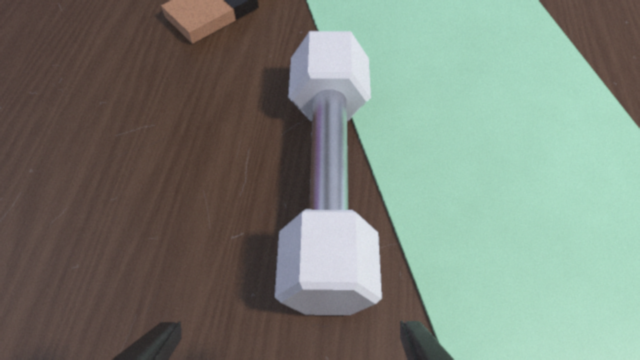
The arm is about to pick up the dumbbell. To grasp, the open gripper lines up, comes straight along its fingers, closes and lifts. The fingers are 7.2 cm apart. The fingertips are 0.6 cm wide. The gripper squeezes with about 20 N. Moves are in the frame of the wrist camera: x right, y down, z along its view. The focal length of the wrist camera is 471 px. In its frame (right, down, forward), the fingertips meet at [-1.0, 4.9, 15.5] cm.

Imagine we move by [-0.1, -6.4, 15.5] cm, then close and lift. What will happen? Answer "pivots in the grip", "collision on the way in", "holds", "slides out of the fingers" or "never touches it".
holds
